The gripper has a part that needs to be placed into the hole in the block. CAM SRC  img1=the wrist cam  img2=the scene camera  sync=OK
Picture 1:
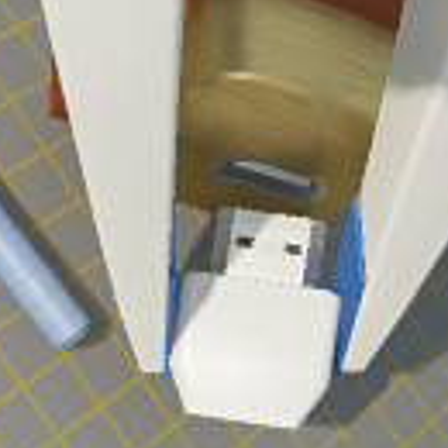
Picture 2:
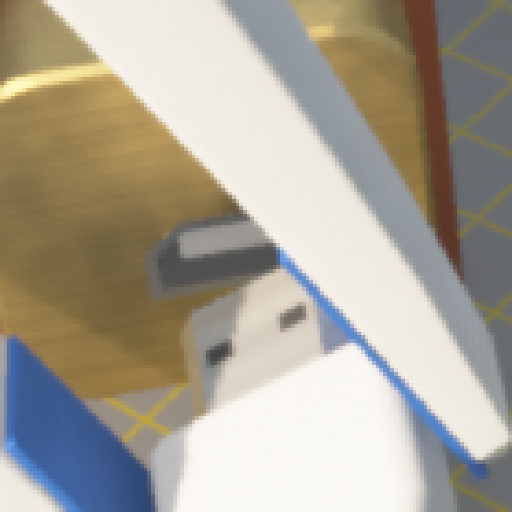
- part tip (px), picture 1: (272, 215)
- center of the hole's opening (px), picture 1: (272, 179)
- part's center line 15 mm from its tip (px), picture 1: (255, 330)
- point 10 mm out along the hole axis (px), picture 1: (271, 249)
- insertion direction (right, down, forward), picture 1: [0.03, -0.97, 0.26]
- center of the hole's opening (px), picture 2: (257, 245)
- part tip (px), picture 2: (263, 293)
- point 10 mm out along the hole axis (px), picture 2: (271, 340)
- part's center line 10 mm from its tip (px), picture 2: (286, 416)
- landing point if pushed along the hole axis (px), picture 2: (256, 243)
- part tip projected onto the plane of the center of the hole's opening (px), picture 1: (273, 178)
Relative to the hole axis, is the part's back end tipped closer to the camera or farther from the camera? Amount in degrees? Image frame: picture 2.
18° farther
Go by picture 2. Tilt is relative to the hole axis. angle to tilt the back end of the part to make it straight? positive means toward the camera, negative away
+18°
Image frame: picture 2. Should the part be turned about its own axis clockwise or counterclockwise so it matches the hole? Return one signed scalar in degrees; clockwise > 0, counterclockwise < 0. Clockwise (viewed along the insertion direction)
29
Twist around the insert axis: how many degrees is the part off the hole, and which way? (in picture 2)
29°, counterclockwise
